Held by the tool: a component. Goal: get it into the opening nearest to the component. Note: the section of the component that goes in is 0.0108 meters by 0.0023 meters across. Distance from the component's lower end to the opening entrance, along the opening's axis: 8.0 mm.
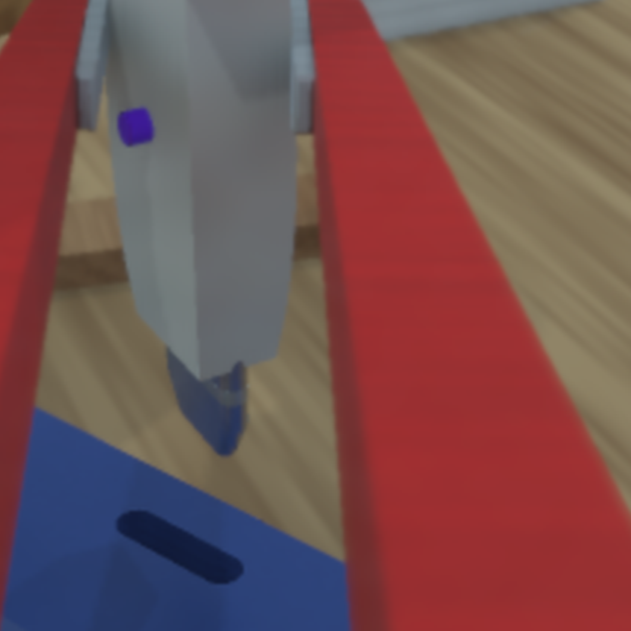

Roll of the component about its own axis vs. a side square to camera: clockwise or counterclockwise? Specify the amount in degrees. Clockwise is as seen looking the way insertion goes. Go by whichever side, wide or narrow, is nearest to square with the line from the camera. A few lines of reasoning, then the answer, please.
Across its lower end, its midline runs from [198, 432] to [217, 426]
Square to the camera, that would run from [197, 429] to [218, 429]
So it's rolled about 26° counterclockwise
Answer: Counterclockwise, 26 degrees
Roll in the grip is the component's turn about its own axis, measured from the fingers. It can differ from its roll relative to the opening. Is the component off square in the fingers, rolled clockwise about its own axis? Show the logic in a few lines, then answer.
Across its lower end, its midline runs from [198, 432] to [217, 426]
Square in the fingers, that would run from [197, 429] to [218, 429]
So it's rolled about 28° counterclockwise
Answer: No
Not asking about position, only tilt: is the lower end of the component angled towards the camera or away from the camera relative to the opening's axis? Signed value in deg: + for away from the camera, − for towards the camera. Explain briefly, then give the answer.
If it were straight, the component would be seen about 55° from end-on
It's seen about 55° from end-on
Its top leans 55 - 55 = 0°
Answer: 0
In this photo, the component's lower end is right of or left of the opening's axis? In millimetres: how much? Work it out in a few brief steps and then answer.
Lower end at [207, 429], opening at [178, 545]
Gap along the axis ≈ 8.0 mm
Pushed straight in, it lands at [210, 516]
Its miss has a component of 33.1 px right
Scale that way ≈ 13.07 px/mm
Offset = 33.1 / 13.07 = 2.5 mm
Answer: Right, 2.5 mm
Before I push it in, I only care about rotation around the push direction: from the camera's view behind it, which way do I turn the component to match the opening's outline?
Counterclockwise
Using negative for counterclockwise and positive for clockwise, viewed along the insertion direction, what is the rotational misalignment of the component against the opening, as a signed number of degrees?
+23°
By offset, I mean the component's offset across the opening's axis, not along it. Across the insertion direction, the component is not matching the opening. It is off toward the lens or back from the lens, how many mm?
Back from the lens, 3.3 mm.
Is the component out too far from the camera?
Yes
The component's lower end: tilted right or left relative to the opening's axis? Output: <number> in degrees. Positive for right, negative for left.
0
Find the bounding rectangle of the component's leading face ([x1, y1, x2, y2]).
[180, 403, 236, 456]
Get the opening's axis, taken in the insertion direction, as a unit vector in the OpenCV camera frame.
[0.02, 0.93, 0.36]
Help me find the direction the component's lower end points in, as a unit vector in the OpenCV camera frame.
[0.02, 0.93, 0.36]
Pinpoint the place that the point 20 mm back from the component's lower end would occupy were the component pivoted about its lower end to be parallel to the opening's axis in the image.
[200, 193]
